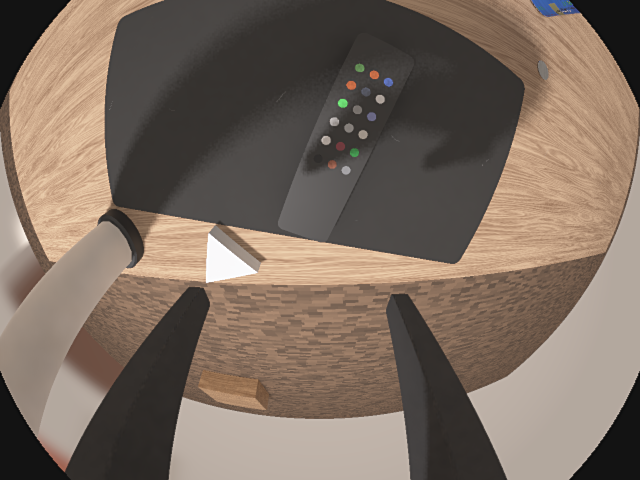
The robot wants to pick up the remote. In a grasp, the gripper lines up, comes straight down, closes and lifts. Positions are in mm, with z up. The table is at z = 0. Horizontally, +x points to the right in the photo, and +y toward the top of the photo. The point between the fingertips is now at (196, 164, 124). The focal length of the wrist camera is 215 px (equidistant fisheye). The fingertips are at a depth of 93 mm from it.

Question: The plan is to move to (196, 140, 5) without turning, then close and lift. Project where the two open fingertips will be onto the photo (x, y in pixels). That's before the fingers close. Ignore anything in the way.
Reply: (264, 223) and (352, 225)

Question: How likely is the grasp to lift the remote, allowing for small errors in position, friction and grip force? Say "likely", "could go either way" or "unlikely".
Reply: could go either way
